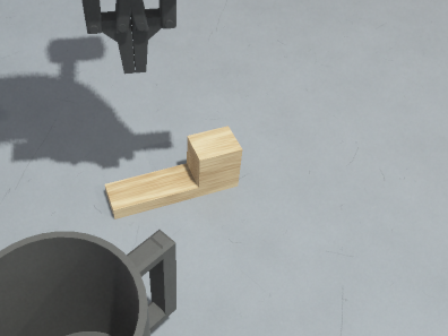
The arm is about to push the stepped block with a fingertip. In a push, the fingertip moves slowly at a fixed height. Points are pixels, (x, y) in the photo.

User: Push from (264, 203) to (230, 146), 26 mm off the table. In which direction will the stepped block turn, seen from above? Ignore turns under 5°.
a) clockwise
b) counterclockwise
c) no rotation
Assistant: b
